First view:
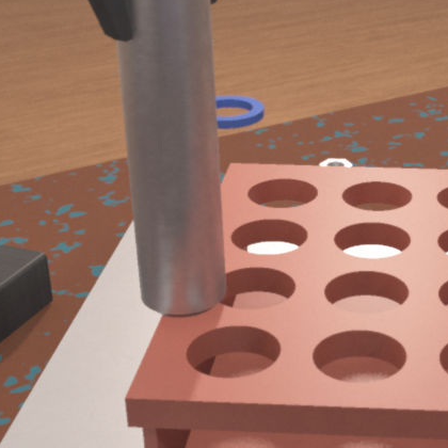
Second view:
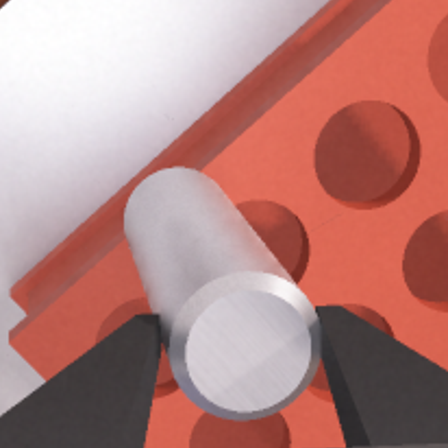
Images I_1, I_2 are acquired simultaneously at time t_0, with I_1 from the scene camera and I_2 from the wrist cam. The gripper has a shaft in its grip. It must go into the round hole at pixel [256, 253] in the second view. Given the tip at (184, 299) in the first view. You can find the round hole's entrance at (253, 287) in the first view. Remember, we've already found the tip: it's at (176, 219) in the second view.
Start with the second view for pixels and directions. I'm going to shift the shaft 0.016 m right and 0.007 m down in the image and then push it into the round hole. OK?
Yes. It's already straight, so go ahead.
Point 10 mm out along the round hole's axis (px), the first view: (251, 252)
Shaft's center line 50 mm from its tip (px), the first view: (170, 109)
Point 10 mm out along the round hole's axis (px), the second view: (265, 265)
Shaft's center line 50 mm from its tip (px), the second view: (213, 286)
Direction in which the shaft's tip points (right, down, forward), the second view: [-0.13, -0.30, 0.95]
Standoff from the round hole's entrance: 0.000 m
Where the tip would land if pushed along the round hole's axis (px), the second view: (176, 218)
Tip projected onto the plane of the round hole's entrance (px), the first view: (184, 300)
